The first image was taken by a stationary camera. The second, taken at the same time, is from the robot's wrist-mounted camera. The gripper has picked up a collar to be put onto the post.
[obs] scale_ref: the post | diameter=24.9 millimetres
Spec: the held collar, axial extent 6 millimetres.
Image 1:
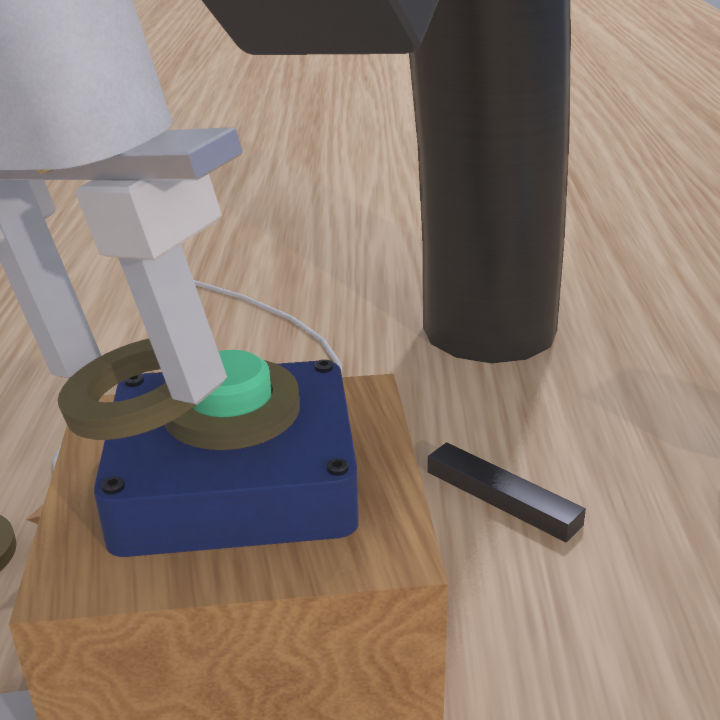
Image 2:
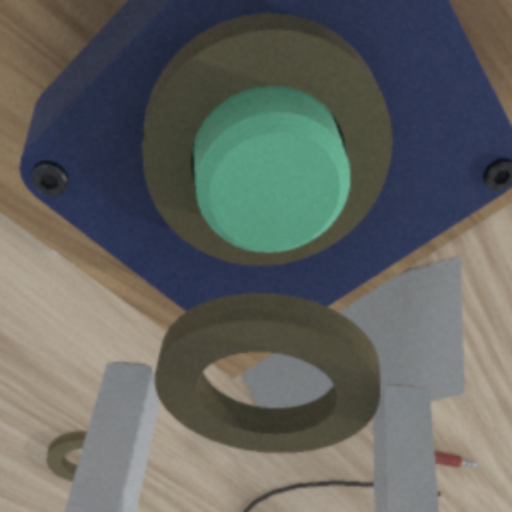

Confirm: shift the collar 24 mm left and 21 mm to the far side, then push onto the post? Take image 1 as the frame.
No. That move goes the wrong way. Tilt the collar's tail end 11 degrees right and 4 degrees to the near side, pivoting on its leading end. Move the collar 24 mm right and 21 mm to the far side. Then slide it straight on.
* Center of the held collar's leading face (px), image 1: (142, 394)
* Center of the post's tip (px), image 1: (226, 367)
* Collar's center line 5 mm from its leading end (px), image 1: (136, 379)
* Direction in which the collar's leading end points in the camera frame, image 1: [0.22, 0.85, 0.48]
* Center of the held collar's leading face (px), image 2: (269, 369)
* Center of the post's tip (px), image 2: (275, 195)
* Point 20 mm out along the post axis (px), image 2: (291, 276)
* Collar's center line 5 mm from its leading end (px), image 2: (267, 390)
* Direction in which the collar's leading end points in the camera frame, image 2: [0.08, -0.83, 0.56]
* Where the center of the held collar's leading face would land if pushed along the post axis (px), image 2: (265, 340)
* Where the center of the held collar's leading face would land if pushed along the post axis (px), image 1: (146, 418)
